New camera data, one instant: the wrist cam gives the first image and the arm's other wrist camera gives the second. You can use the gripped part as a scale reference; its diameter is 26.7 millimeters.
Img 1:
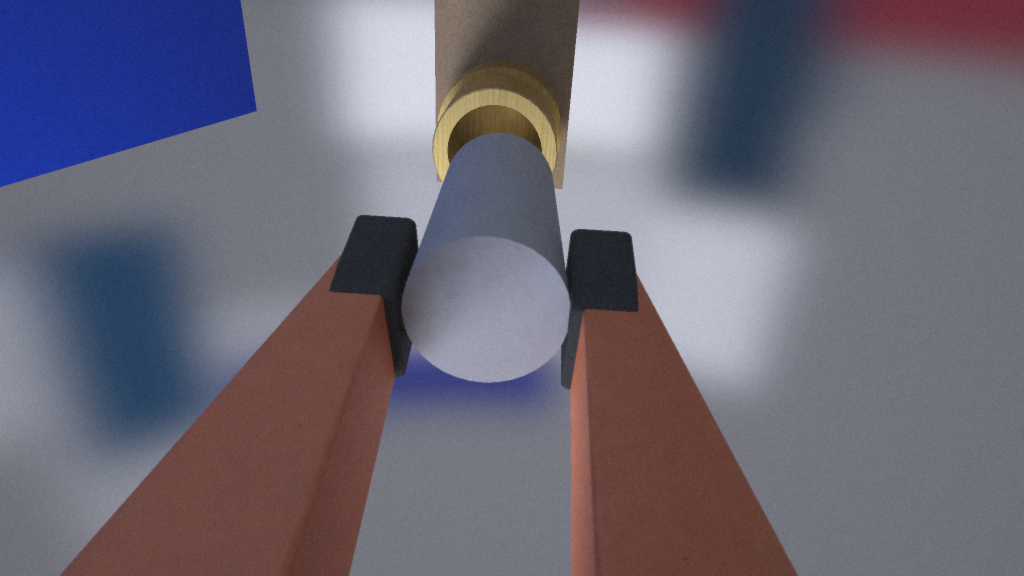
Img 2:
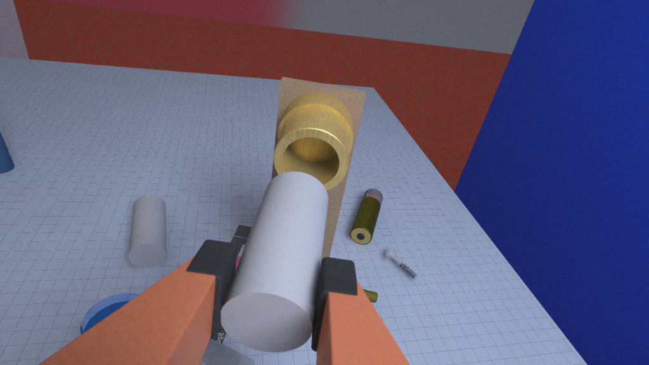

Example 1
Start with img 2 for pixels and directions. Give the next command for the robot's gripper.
Move the gripped part 3.1 mm right. Then slide it straight in.
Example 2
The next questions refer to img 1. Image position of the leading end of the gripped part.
[499, 186]
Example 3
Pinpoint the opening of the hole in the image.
[494, 153]
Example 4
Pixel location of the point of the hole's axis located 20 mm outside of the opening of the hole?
[489, 174]
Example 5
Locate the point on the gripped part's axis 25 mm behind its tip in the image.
[495, 225]
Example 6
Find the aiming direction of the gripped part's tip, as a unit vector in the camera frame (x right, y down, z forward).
[0.02, -0.47, 0.88]
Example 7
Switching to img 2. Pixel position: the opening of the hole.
[310, 162]
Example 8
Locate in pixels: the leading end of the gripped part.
[296, 198]
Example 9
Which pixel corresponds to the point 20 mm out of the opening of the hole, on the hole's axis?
[306, 185]
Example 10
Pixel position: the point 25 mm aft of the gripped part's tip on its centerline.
[287, 238]
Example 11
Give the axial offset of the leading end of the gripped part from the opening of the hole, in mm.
30.3
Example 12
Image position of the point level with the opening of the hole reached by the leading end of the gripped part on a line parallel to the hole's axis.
[304, 162]
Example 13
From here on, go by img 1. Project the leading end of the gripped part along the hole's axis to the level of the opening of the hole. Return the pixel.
[505, 153]
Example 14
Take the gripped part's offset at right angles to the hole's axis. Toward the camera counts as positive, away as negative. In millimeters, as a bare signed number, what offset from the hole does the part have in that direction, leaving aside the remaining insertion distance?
0.7
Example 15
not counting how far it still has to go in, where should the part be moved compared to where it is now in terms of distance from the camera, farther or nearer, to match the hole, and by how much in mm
farther, 0.7 mm
